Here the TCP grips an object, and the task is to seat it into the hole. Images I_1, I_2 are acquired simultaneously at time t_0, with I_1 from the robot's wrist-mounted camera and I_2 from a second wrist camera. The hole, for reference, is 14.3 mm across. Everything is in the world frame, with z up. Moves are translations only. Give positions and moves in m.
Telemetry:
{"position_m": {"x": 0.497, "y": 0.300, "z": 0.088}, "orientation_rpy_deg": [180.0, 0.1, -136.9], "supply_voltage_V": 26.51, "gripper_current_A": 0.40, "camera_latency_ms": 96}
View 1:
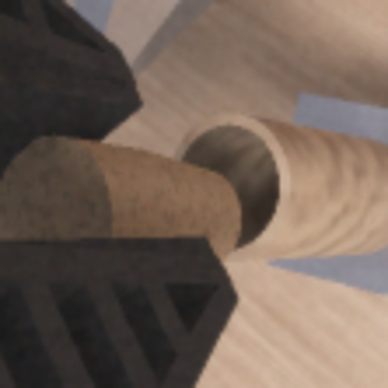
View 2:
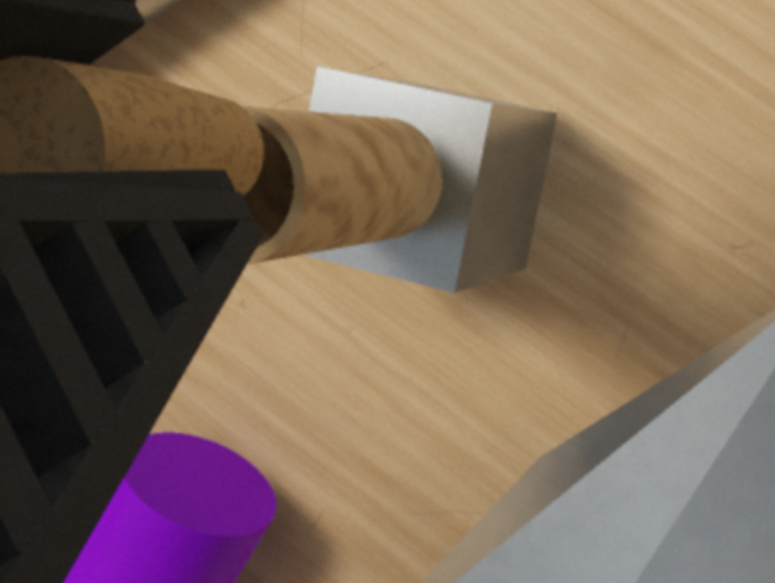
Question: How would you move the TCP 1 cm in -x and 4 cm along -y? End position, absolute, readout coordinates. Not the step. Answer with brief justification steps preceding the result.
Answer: Now at {"x": 0.497, "y": 0.300, "z": 0.088}
Move by {"x": -0.010, "y": -0.040, "z": 0.000}
x: 0.497 - 0.010 = 0.487
y: 0.300 - 0.040 = 0.260
z: 0.088 + 0.000 = 0.088
Answer: {"x": 0.487, "y": 0.260, "z": 0.088}
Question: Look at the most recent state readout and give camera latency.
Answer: 96 ms
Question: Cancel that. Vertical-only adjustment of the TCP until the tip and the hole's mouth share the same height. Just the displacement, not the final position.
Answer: {"x": 0.000, "y": 0.000, "z": -0.004}
